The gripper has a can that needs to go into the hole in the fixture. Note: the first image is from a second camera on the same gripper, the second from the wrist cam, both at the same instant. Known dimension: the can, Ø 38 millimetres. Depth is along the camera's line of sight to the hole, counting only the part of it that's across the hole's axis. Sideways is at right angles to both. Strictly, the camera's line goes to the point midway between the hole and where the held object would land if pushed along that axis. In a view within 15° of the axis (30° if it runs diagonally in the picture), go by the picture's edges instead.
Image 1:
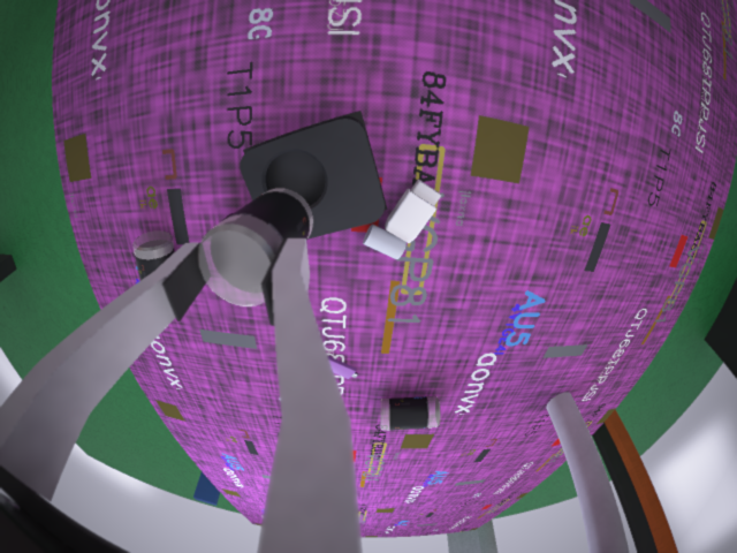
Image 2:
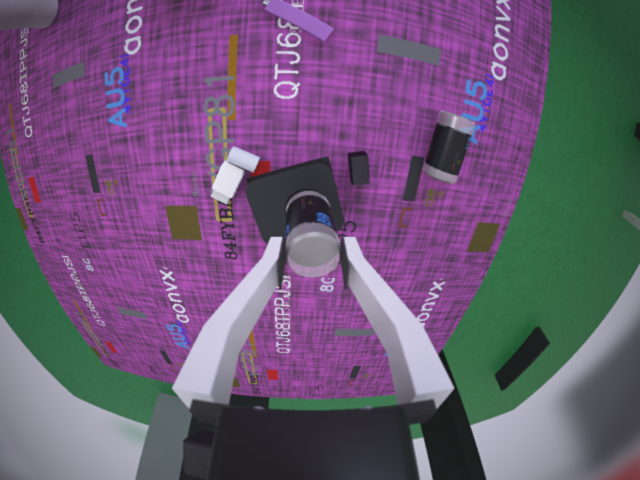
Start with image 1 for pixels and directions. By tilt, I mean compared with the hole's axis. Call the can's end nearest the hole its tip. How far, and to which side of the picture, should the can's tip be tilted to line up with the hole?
7° to the left

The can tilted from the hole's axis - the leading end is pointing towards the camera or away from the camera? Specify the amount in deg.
away, 3 deg

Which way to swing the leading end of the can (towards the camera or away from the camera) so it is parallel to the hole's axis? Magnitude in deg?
towards, 3 deg

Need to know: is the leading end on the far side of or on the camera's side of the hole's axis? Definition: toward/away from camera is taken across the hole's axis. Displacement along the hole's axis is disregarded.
far side
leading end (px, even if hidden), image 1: (282, 218)
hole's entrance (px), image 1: (294, 182)
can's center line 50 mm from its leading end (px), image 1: (250, 252)
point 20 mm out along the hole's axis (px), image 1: (287, 191)
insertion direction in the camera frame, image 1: [0.00, -0.57, 0.82]
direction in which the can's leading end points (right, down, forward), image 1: [0.07, -0.47, 0.88]
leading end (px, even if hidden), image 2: (308, 210)
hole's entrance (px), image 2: (307, 210)
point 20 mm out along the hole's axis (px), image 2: (306, 218)
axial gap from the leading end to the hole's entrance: 31.7 mm
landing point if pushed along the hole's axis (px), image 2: (308, 198)
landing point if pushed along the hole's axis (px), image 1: (293, 199)
